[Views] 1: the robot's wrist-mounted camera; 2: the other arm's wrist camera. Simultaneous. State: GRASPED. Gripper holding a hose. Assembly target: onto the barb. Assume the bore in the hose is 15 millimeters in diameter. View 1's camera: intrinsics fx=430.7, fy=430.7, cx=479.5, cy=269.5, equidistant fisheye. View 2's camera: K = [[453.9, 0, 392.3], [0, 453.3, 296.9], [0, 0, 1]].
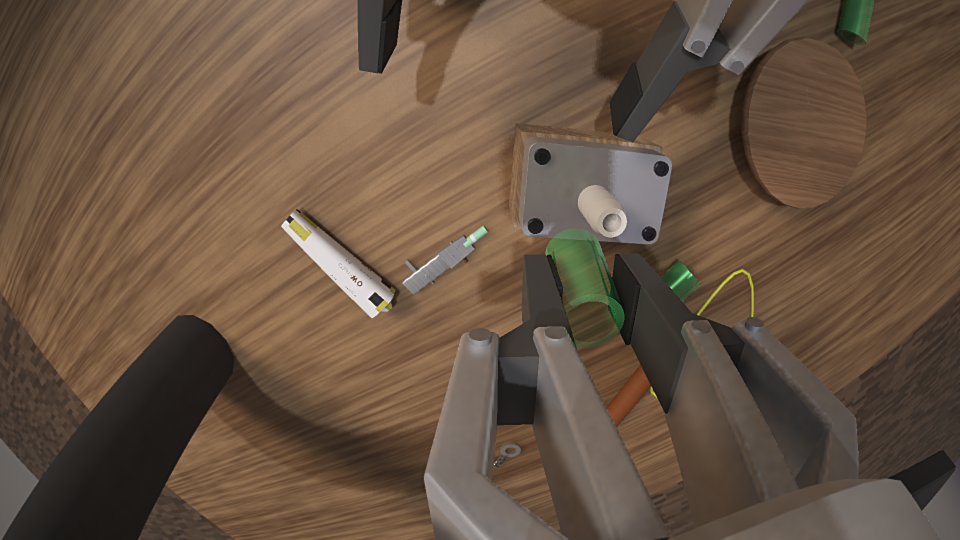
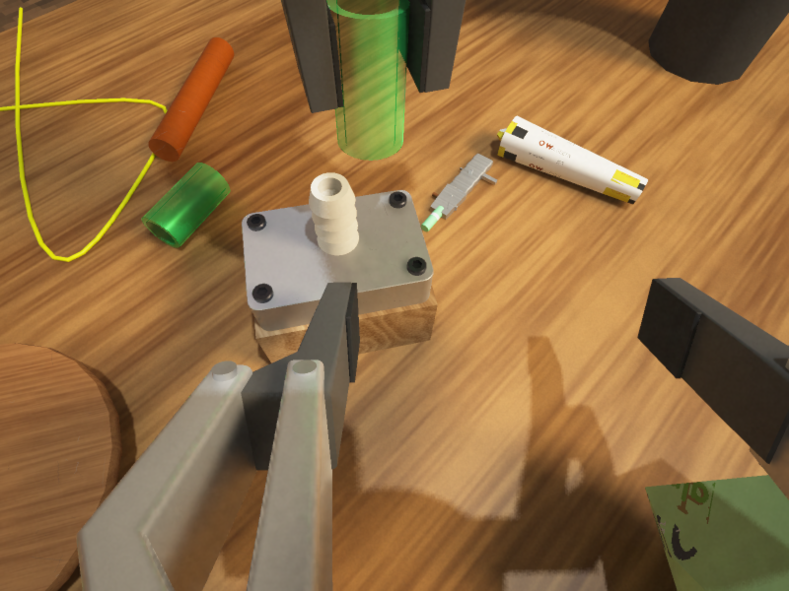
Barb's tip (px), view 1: [612, 222]
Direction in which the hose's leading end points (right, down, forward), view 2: [-0.03, 0.60, 0.80]
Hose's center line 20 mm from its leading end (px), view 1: [581, 285]
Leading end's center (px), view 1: [573, 252]
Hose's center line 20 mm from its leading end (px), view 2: [369, 75]
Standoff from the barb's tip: 6.0 mm

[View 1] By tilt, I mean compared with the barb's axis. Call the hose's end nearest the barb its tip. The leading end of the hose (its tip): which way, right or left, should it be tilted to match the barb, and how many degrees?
Left, 3°

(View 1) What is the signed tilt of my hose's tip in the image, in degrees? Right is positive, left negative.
3°

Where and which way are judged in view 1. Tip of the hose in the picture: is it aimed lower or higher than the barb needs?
higher

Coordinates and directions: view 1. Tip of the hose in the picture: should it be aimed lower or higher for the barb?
lower
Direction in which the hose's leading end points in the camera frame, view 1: [0.05, -0.55, 0.83]
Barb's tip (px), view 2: [329, 186]

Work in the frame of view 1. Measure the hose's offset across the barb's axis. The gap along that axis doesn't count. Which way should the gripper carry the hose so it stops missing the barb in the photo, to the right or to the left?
It should carry it to the right.

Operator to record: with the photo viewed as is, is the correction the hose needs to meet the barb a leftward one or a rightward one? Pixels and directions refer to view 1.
Rightward
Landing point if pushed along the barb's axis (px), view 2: [371, 155]

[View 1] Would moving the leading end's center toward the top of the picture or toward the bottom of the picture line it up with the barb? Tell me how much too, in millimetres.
9.4 mm up

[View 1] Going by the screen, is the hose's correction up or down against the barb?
The correction is up on the screen.
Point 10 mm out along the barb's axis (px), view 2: [325, 162]
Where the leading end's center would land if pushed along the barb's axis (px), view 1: [570, 246]
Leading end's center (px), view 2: [370, 140]
